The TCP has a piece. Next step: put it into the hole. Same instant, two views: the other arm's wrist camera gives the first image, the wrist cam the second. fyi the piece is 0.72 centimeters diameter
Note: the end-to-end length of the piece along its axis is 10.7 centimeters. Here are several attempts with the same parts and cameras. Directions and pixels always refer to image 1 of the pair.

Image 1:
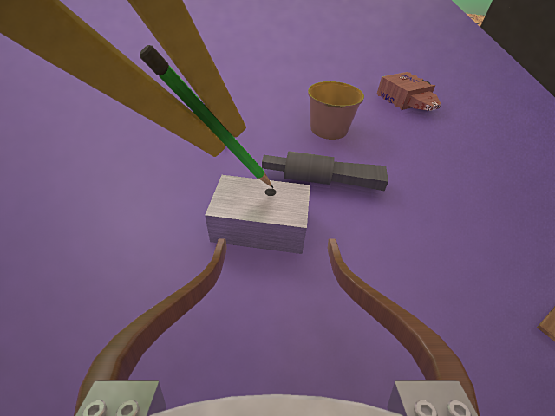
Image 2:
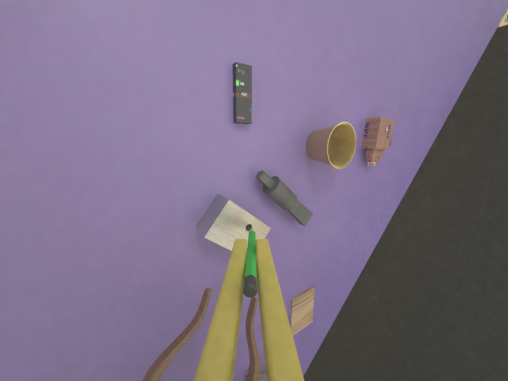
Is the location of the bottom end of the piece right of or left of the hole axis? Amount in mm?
1.6 mm right
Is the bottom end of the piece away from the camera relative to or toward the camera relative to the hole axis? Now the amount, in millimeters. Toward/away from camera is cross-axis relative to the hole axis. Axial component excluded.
0.9 mm away
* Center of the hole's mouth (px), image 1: [270, 192]
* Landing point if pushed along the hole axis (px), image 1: [273, 191]
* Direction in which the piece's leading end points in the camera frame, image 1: [0.49, 0.48, 0.73]

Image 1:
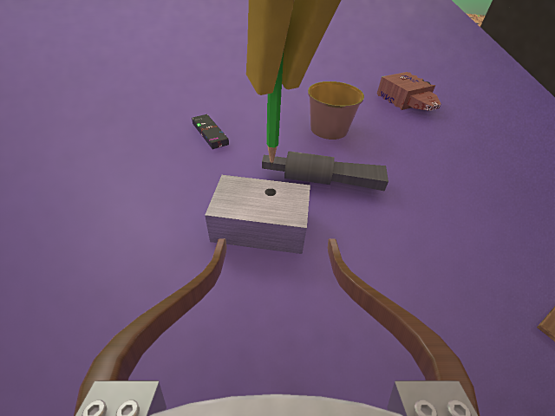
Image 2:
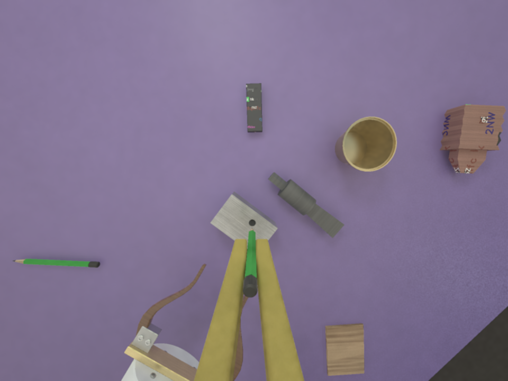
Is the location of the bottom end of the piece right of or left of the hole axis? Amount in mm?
0.0 mm
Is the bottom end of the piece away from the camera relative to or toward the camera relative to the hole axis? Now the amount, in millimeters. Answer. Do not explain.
0.0 mm
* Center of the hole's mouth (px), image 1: [270, 192]
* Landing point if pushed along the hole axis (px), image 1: [270, 192]
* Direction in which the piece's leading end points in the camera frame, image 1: [-0.04, 0.70, 0.71]

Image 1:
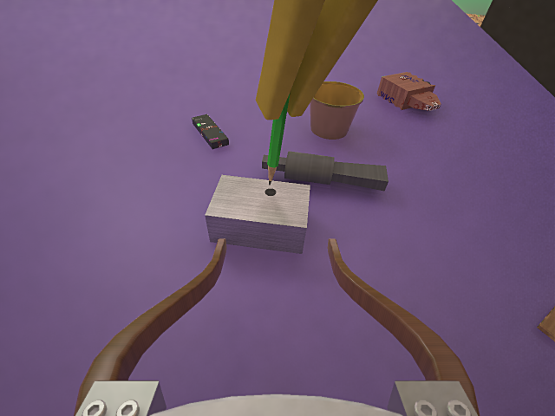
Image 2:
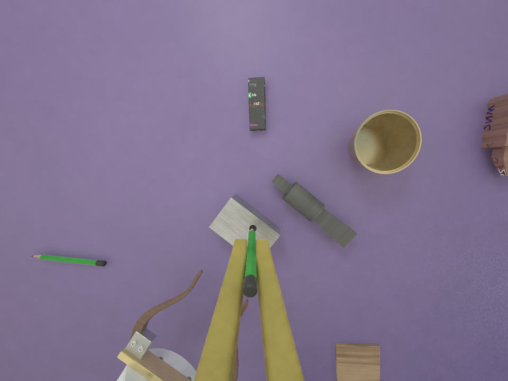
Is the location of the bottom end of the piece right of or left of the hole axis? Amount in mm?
0.9 mm left
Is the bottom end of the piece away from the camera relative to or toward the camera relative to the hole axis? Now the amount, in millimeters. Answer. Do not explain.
1.3 mm away
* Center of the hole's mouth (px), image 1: [270, 192]
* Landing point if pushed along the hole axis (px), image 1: [269, 190]
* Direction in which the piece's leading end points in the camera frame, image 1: [-0.14, 0.74, 0.66]

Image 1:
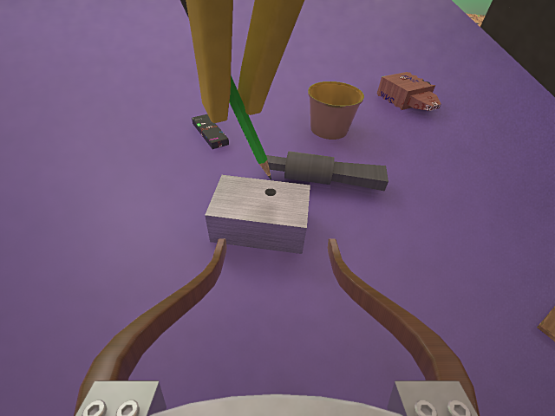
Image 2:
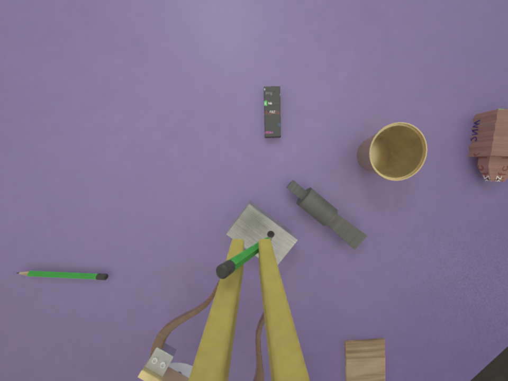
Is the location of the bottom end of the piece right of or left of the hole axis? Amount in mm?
0.0 mm
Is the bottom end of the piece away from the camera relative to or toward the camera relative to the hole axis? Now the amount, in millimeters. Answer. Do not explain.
0.0 mm
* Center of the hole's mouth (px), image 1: [270, 192]
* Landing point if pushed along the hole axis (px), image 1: [270, 192]
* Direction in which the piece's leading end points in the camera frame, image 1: [0.31, 0.65, 0.69]

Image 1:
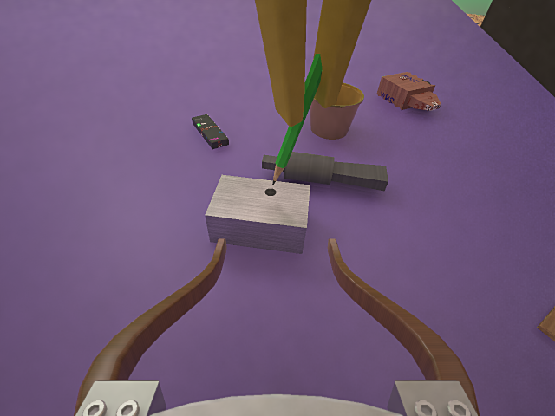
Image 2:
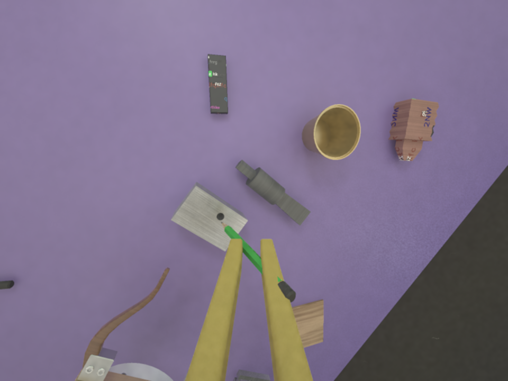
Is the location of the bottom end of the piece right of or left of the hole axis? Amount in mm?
1.3 mm right
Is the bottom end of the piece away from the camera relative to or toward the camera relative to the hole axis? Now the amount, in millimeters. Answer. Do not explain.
2.5 mm toward
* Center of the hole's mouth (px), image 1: [270, 192]
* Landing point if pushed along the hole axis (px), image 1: [272, 194]
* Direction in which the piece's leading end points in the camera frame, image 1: [-0.30, 0.71, 0.64]
